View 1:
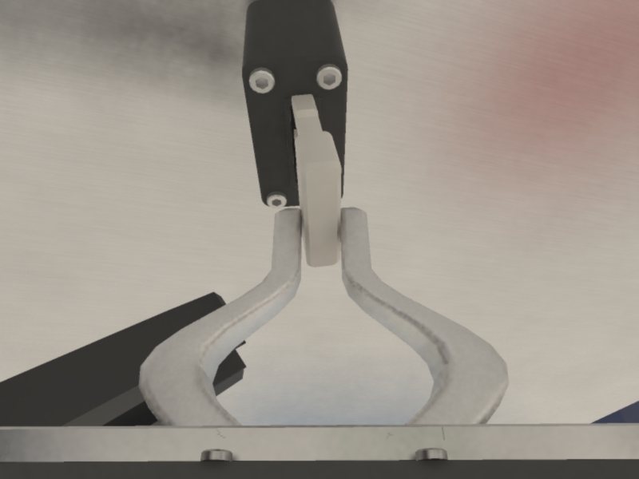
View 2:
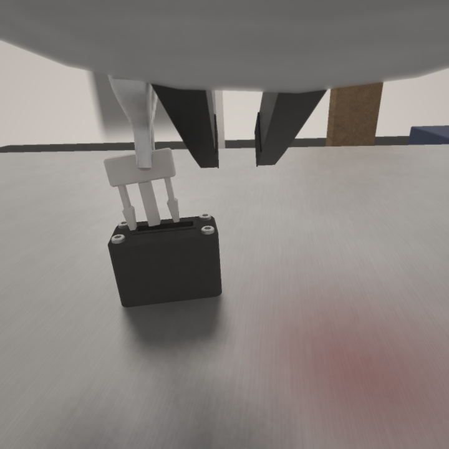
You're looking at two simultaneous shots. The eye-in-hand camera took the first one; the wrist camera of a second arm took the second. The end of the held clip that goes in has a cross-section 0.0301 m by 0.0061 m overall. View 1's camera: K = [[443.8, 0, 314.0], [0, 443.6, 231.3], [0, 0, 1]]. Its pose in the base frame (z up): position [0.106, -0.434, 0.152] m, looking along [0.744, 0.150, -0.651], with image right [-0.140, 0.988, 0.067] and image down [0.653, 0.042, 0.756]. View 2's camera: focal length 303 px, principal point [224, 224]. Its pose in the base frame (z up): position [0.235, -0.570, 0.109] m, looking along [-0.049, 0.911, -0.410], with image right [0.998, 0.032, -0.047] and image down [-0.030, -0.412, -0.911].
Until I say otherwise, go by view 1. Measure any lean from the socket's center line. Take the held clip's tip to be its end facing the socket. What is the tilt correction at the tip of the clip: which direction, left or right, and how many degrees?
Right, 4°
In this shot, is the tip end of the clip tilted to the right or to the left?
It's tilted to the left.
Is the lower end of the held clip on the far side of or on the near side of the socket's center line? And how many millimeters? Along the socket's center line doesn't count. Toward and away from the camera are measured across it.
near side, 5.4 mm
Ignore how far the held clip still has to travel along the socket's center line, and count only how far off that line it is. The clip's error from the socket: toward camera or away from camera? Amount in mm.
Toward camera, 5.4 mm.
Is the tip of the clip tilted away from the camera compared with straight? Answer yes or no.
yes
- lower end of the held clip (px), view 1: [304, 136]
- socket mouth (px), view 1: [304, 147]
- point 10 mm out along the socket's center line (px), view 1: [305, 167]
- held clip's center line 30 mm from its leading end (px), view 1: [317, 198]
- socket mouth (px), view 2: [165, 226]
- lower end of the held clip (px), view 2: [155, 224]
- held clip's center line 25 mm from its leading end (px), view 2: [144, 180]
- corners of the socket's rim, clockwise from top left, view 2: [137, 226], [193, 220], [193, 226], [135, 231]
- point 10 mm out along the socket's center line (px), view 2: [162, 209]
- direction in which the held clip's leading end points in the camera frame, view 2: [0.15, 0.92, 0.35]
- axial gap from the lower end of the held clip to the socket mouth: 1.6 mm
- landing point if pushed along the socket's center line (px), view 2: [155, 226]
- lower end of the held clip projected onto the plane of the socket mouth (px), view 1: [303, 133]
